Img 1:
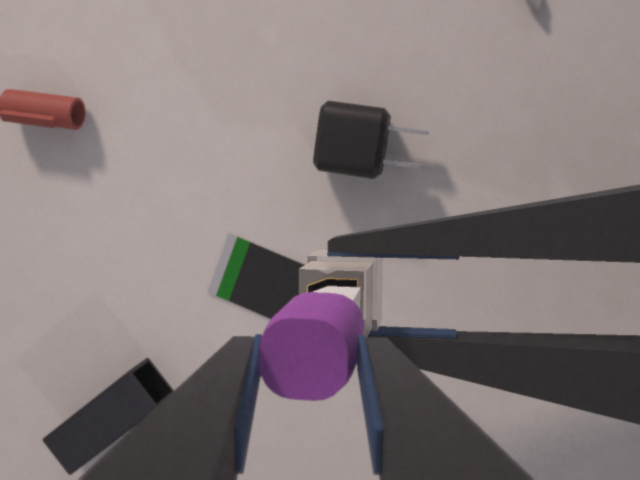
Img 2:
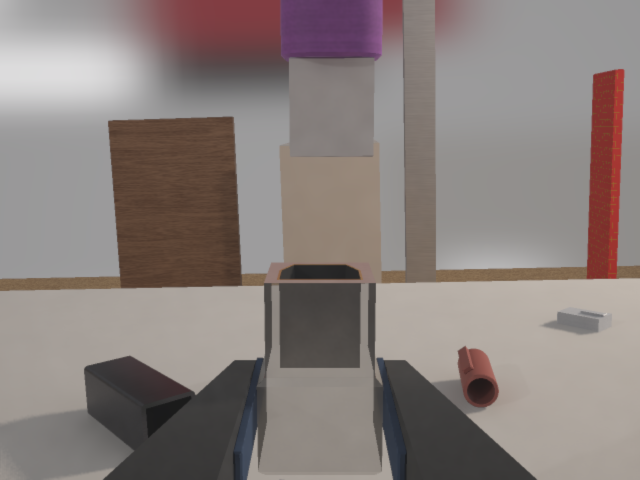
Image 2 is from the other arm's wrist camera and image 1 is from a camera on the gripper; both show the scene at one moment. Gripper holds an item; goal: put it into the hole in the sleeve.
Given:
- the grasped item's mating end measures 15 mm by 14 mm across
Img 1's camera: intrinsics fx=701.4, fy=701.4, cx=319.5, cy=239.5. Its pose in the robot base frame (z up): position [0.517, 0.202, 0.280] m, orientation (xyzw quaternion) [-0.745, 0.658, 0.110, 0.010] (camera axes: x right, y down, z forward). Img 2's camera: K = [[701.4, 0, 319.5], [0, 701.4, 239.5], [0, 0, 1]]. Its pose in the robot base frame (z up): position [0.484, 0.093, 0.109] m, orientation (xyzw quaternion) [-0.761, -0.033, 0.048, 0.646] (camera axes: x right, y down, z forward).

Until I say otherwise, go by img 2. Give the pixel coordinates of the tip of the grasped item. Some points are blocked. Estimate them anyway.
(331, 154)
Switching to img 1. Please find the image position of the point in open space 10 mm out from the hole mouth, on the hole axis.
(326, 311)
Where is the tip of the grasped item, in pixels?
(333, 314)
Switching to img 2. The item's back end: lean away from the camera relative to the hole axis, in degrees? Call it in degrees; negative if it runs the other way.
-1.2
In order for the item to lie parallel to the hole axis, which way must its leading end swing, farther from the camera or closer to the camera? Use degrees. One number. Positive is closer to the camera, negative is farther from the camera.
+1.2
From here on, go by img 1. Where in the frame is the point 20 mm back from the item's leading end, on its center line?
(321, 332)
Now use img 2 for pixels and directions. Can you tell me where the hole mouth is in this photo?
(319, 271)
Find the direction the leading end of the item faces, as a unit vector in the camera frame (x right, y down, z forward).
[0.00, 0.98, 0.18]
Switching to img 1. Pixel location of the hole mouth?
(332, 305)
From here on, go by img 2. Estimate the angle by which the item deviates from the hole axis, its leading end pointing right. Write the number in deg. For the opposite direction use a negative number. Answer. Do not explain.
+0.1
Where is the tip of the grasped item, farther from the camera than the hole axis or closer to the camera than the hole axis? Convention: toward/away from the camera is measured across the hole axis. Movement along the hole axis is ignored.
closer
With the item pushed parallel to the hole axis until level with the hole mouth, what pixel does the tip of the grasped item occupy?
(330, 276)
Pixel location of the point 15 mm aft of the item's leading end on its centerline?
(331, 73)
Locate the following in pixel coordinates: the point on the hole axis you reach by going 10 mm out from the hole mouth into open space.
(319, 222)
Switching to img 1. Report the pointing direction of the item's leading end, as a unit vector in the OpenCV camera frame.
[0.16, -0.10, 0.98]
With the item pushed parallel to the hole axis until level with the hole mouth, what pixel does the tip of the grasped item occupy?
(345, 298)
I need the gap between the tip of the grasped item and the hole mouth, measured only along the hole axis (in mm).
23.4
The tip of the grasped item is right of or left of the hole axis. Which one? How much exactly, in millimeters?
4.1 mm right
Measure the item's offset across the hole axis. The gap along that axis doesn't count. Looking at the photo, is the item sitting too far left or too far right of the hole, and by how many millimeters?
Too far right, 4.1 mm
